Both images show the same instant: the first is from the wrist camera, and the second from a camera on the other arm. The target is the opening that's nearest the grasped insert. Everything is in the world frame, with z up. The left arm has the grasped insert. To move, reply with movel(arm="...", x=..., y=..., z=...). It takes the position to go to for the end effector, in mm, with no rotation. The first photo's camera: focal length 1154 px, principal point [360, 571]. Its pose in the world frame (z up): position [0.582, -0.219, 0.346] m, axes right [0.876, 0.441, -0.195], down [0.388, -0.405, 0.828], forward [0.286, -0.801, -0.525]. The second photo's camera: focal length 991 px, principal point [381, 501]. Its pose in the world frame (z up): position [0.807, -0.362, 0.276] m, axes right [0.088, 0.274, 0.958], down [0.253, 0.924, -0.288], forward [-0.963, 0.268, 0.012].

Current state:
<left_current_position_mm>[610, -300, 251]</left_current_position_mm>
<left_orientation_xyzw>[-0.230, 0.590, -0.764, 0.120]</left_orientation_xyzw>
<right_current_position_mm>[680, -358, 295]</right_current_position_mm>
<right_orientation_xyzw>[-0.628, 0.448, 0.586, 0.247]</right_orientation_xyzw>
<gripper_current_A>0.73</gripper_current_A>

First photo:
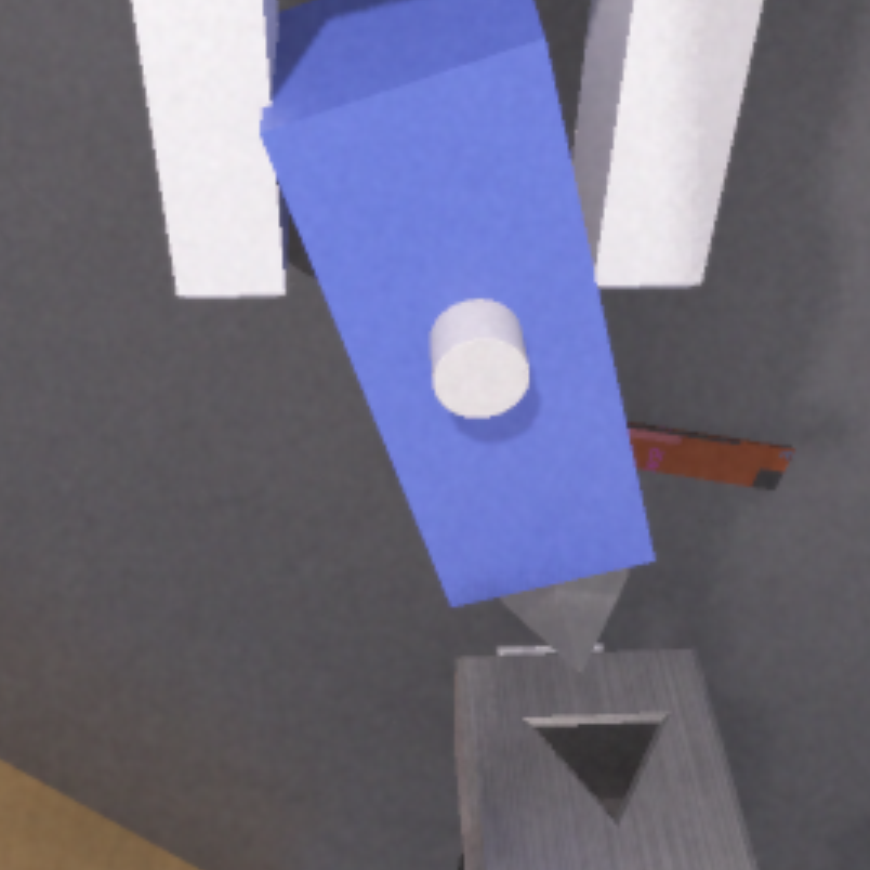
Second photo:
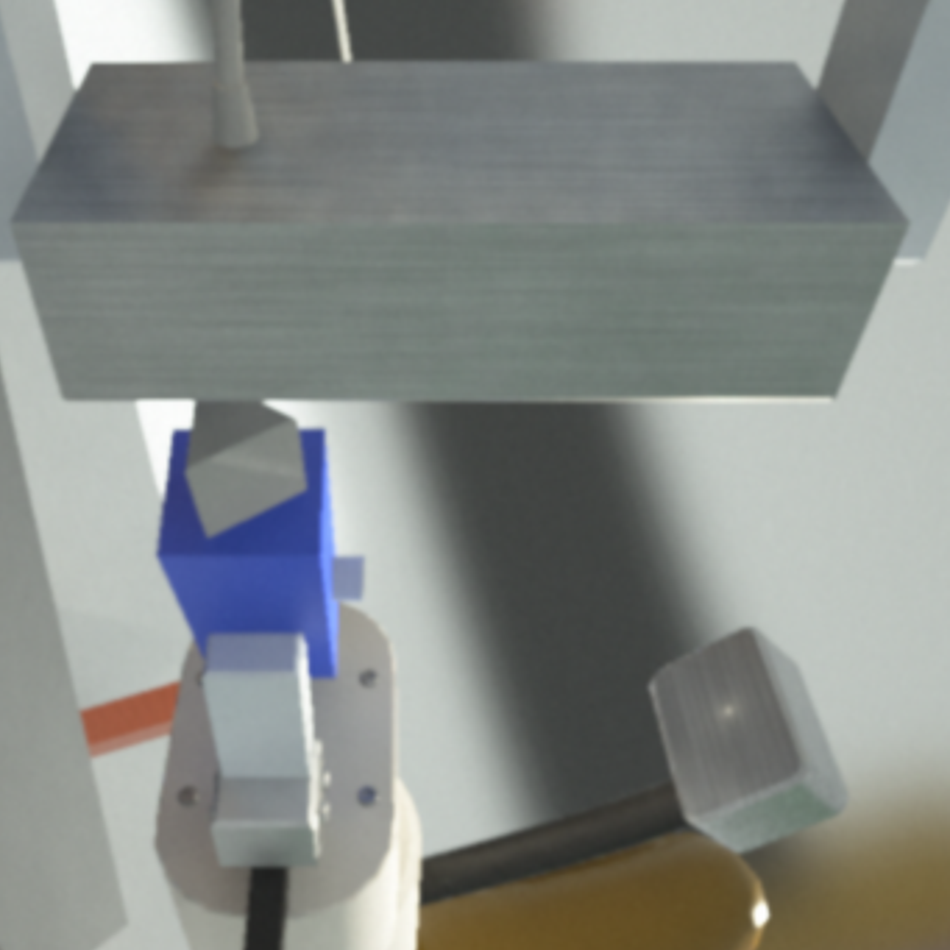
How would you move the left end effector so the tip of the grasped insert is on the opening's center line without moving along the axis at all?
movel(arm="left", x=616, y=-295, z=256)
